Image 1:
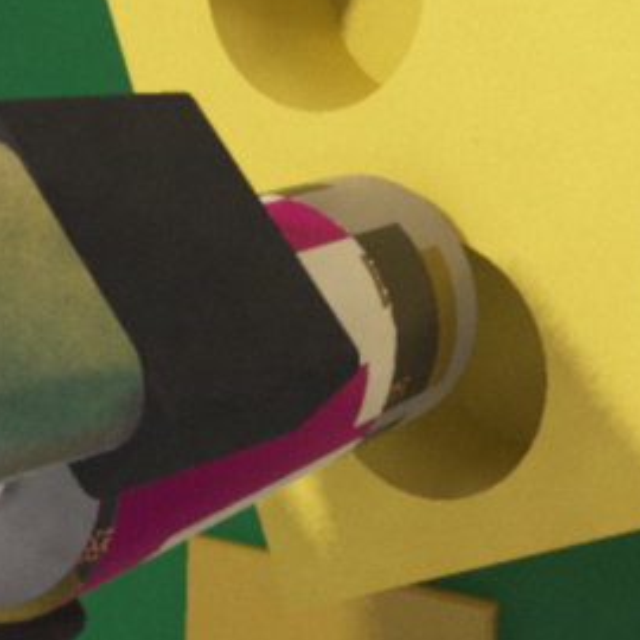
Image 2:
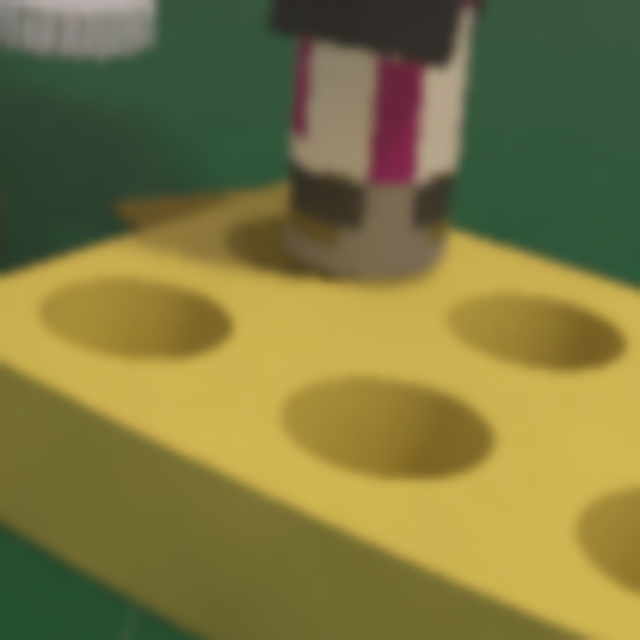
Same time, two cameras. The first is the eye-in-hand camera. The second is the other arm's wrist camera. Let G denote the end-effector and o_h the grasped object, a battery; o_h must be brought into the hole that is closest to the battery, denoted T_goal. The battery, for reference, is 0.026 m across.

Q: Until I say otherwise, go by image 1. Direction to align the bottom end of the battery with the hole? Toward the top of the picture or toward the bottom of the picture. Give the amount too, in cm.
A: 0.87 cm down
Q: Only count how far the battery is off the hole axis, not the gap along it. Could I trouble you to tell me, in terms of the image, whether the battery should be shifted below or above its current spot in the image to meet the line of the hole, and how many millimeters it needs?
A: Below, 8.7 mm
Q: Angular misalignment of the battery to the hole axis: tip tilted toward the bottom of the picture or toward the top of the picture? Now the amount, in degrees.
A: 2° up
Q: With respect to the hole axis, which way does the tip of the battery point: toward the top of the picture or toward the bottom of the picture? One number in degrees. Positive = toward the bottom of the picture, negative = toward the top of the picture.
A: -2
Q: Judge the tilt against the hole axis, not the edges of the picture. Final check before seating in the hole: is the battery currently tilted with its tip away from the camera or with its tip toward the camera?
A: It is tilted with its tip 2° away from the camera.
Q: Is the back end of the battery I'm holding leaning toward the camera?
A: Yes.
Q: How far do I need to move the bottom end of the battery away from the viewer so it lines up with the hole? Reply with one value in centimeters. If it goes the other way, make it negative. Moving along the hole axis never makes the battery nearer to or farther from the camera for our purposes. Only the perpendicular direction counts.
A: -0.32
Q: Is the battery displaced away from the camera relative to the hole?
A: Yes
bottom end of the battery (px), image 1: [365, 299]
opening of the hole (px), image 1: [429, 367]
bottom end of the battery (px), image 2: [365, 246]
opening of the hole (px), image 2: [307, 247]
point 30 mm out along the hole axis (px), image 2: [331, 69]
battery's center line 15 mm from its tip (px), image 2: [373, 157]
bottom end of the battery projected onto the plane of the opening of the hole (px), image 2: [363, 258]
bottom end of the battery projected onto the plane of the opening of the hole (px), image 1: [378, 295]
